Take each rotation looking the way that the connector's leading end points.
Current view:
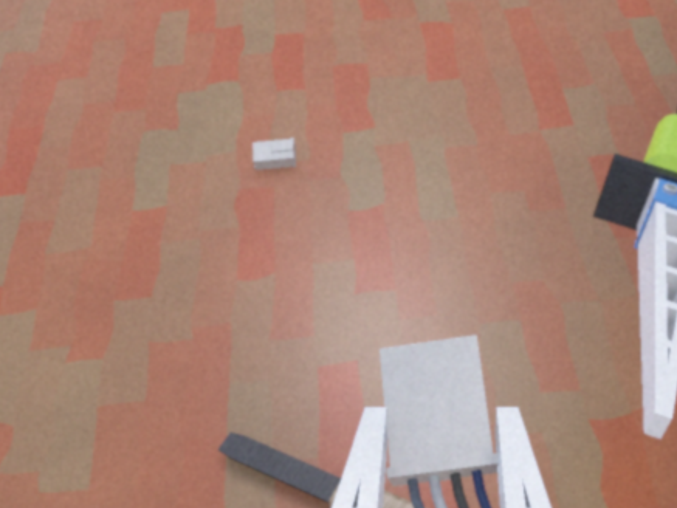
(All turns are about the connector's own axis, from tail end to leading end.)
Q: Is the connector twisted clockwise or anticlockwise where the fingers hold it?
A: anticlockwise
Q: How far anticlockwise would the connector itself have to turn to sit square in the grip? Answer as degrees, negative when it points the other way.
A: -5
